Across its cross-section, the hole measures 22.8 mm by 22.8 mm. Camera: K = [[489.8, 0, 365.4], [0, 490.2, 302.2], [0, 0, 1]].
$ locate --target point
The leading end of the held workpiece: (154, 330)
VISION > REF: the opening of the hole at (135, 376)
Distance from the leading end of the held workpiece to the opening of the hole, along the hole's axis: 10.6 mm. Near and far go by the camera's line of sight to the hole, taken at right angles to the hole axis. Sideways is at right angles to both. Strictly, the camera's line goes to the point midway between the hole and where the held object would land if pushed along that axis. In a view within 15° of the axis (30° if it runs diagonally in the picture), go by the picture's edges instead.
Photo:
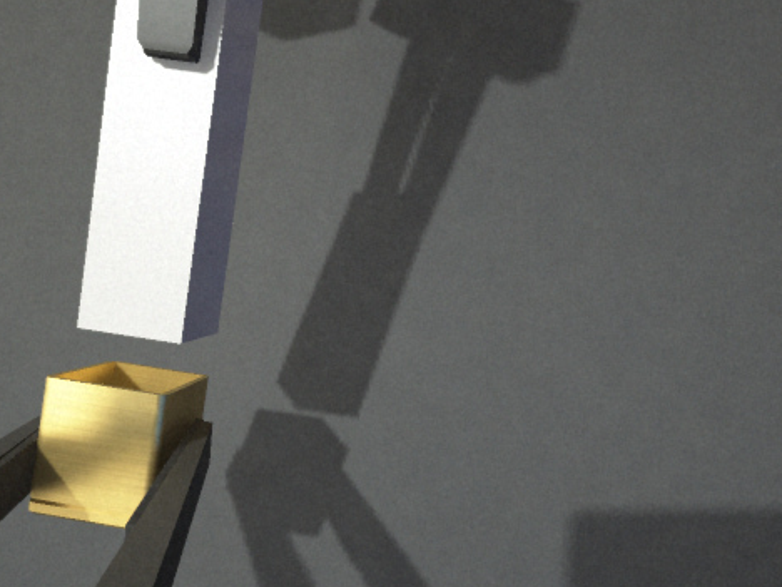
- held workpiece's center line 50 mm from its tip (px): (182, 111)
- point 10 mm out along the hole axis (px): (142, 332)
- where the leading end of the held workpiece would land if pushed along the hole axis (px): (147, 376)
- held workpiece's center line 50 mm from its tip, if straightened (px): (184, 113)
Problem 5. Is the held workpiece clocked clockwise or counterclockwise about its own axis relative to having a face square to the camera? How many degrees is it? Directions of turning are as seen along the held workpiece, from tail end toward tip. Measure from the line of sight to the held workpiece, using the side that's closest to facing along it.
clockwise, 25.0°
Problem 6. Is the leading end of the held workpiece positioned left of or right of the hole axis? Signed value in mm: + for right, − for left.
+2.4
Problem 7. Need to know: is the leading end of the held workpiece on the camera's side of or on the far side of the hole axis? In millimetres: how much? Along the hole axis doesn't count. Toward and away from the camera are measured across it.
far side, 0.6 mm
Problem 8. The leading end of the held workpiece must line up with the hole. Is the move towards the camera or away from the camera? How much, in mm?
towards, 0.6 mm
